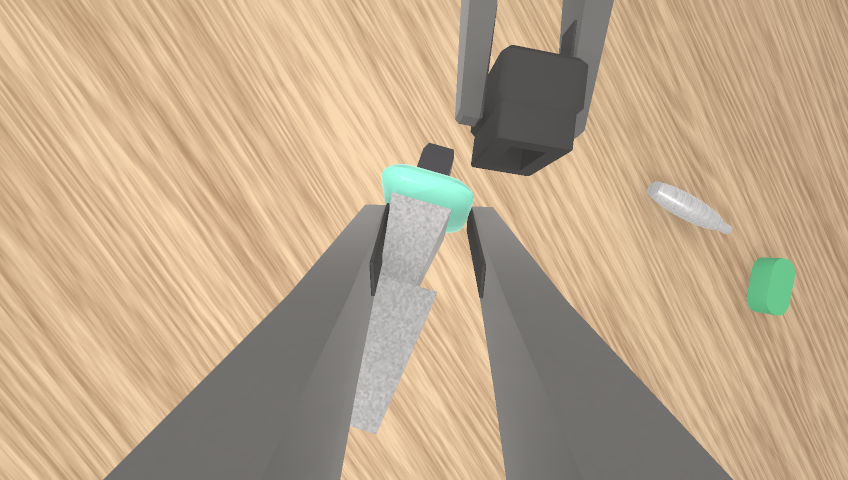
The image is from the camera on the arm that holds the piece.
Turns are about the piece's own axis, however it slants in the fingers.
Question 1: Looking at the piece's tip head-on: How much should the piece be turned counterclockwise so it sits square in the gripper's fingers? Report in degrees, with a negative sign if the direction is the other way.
-2
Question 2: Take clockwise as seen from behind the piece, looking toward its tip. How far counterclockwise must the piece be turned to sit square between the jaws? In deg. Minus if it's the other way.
+2
